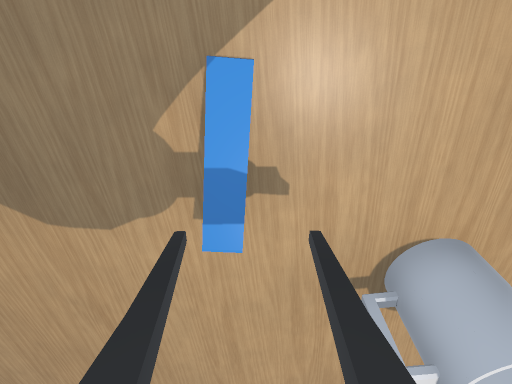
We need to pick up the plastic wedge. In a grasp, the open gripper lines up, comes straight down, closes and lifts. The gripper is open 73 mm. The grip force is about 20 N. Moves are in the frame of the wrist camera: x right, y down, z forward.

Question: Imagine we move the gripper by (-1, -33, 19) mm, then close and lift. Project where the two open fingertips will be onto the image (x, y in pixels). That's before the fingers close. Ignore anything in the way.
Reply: (191, 181) and (302, 181)

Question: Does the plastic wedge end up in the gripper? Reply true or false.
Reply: true

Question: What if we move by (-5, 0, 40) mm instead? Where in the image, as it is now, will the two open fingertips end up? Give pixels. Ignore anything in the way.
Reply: (192, 227) and (292, 227)

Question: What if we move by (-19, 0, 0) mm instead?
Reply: (154, 235) and (277, 235)
